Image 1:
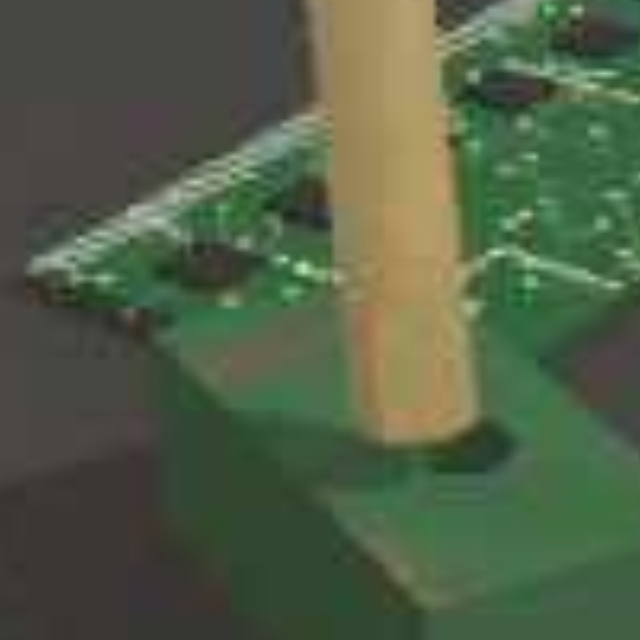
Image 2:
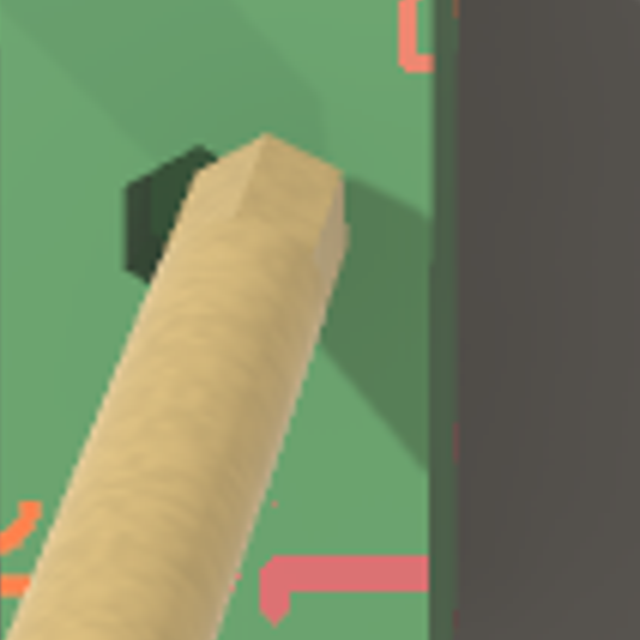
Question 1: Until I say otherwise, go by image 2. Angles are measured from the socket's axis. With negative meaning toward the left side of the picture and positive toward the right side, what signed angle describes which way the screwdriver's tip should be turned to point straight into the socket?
-3.2°

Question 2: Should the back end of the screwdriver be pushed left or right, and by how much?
Right, 3.2°

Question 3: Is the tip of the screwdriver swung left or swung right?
It's swung right.

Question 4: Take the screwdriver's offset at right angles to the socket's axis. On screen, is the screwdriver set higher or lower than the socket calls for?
higher

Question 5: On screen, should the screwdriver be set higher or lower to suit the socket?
lower

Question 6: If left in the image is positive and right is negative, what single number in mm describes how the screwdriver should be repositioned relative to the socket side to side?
+4.2 mm

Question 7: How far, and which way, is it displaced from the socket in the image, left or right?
4.2 mm right

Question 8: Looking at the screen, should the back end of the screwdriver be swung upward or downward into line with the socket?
upward

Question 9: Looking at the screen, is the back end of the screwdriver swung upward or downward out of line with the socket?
downward

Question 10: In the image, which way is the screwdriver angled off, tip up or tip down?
Tip up
